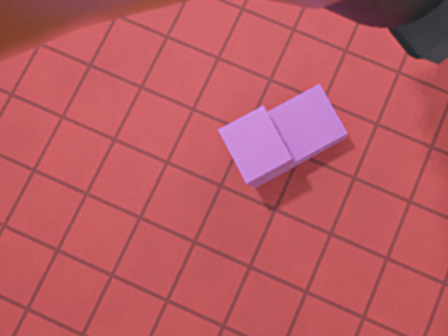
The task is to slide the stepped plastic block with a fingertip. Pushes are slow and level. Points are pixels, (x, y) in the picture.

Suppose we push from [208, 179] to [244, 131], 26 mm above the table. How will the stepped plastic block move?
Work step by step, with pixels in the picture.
In the picture, it goes mostly up.
The center of mass is at [278, 139].
The push's line passes left of the center of mass.
Pushing up, left of the center of mass, turns it clockwise.
Answer: It slides, and turns clockwise by about 15° (seen from above).
